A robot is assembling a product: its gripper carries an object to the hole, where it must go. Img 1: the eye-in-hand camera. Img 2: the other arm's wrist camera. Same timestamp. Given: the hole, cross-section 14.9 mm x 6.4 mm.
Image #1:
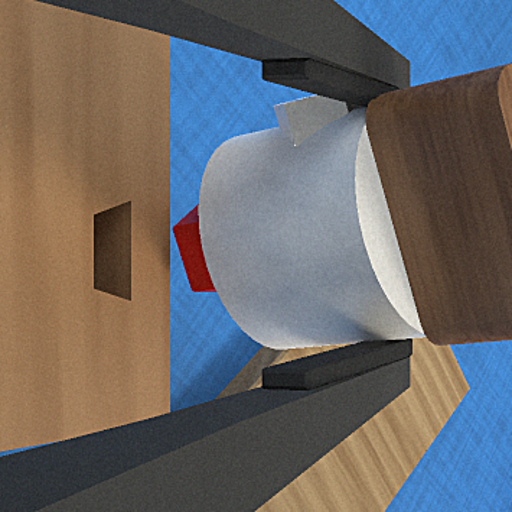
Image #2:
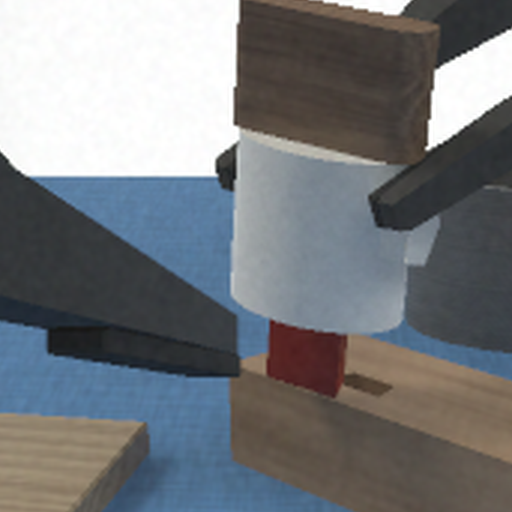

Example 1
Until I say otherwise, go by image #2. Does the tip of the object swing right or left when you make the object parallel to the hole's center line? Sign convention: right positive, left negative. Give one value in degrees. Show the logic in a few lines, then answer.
Tip at [309, 382]
50 mm back along its center line: [330, 104]
If it were straight, that would be at [306, 98]
The difference has a component of 24.5 px right
At about 6.06 px/mm, that's 24.5 / 6.06 = 4.0 mm
Its back end leans asin(4.0 / 50) = 5° that way, so its tip points left
So: 5

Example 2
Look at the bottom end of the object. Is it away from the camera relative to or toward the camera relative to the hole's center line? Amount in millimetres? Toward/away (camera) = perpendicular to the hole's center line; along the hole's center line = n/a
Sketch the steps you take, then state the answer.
Image #2: tip at [309, 382], hole at [362, 383]
Image #1: tip at [196, 253], hole at [112, 251]
Let g be the gap along the axis, d the offset away from image #2's camera, and s the offset to the right in image #2
s ≈ -9.7 mm
In image #2 it looks 0.1 mm out along the axis: 0.95 g + 0.33 d + 0.01 s = 0.1
In image #1 it looks 0.1 mm across the axis (down is positive): 0.75 d - 0.66 s = 0.1
Solving: g = 3.1 mm, d = -8.4 mm
So: Toward, 8.4 mm

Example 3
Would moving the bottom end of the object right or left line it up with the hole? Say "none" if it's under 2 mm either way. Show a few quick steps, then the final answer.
Tip at [309, 382], hole at [362, 383]
Gap along the axis ≈ 3.0 mm
Pushed straight in, it lands at [309, 398]
Its miss has a component of 53.1 px left
Scale that way ≈ 5.47 px/mm
Offset = 53.1 / 5.47 = 9.7 mm
So: Right

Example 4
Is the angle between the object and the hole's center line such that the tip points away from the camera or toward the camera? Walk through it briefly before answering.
If it were straight, the object would be seen about 71° from end-on
It's seen about 66° from end-on
Its back end leans 71 - 66 = 5° toward the camera, so its tip points away from the camera
So: Away

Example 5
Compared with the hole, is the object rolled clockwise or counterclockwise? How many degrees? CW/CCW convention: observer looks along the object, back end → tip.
Counterclockwise, 16 degrees

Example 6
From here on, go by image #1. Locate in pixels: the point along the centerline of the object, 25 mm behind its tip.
[314, 235]

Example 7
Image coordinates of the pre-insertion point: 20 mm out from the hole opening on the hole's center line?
[206, 253]

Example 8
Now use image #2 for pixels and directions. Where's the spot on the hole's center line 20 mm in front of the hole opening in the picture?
[363, 278]

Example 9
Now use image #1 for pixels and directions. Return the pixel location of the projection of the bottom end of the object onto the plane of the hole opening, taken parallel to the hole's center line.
[182, 253]

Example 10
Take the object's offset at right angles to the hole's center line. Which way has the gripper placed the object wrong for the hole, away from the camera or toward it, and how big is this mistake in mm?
Away from the camera, 12.8 mm.
